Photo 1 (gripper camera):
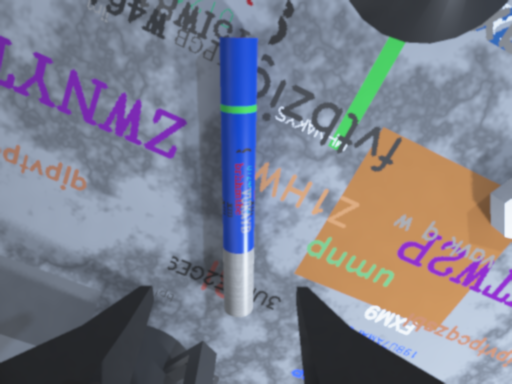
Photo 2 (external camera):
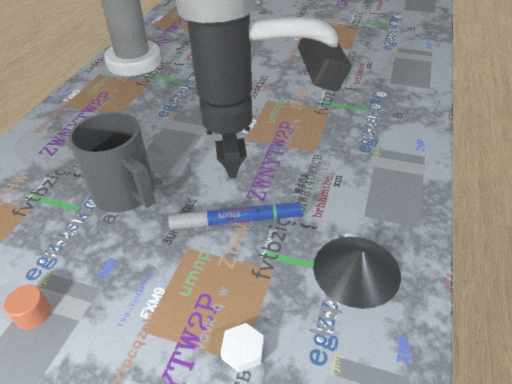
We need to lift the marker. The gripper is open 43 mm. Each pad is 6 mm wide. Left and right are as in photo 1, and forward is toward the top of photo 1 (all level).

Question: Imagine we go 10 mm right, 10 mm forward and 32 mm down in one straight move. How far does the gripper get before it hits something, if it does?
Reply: All the way
